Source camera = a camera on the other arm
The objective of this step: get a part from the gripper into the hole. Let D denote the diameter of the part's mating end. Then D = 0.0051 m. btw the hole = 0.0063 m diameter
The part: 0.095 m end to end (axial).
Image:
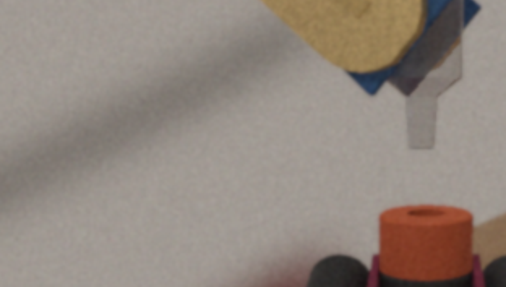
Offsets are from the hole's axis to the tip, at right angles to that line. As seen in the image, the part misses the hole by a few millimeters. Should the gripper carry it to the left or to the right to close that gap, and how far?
To the right, 1 mm

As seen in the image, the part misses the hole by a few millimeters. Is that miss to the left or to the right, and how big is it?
To the left, 1 mm

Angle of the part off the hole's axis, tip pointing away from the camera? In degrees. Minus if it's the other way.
-2
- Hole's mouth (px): (425, 212)
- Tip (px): (421, 148)
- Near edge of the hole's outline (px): (426, 216)
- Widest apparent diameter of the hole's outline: 38 px
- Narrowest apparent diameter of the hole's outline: 8 px
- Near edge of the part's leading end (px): (421, 149)
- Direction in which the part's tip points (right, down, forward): [-0.01, 0.99, 0.11]
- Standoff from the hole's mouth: 11 mm
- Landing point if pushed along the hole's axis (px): (421, 215)
